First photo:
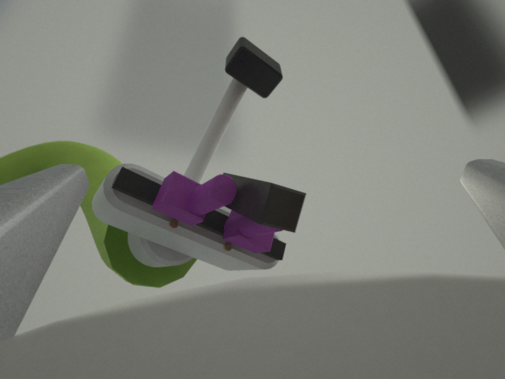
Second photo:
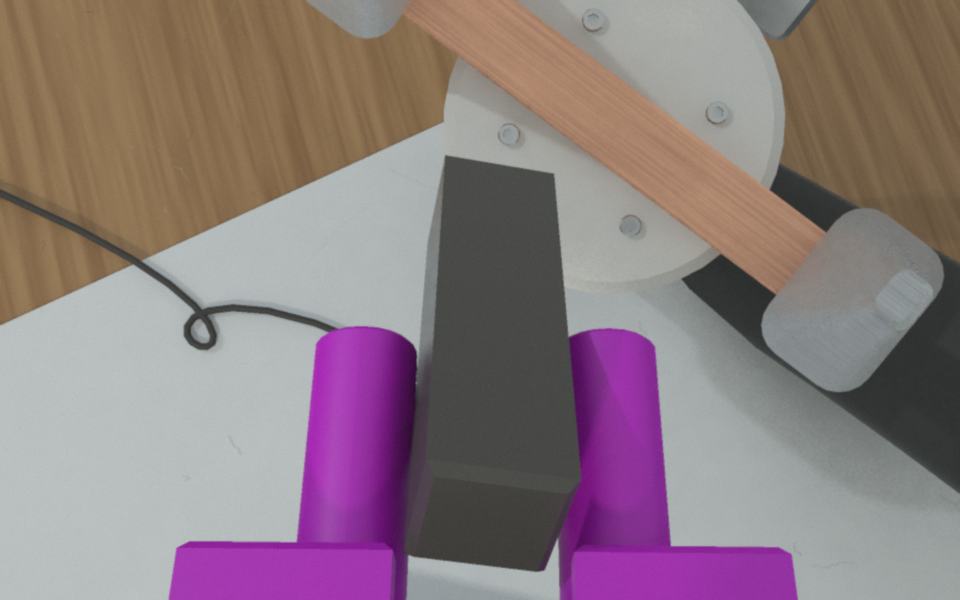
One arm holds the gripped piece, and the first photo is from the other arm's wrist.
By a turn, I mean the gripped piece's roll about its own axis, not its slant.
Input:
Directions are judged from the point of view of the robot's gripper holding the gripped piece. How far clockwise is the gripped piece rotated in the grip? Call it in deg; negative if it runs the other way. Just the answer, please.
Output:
+11
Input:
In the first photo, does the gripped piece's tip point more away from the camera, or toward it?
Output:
toward
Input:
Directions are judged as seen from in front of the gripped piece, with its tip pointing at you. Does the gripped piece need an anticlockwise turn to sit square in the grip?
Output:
no
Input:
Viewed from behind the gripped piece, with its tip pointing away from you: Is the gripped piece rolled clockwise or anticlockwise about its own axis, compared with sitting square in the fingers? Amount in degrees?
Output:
11° clockwise
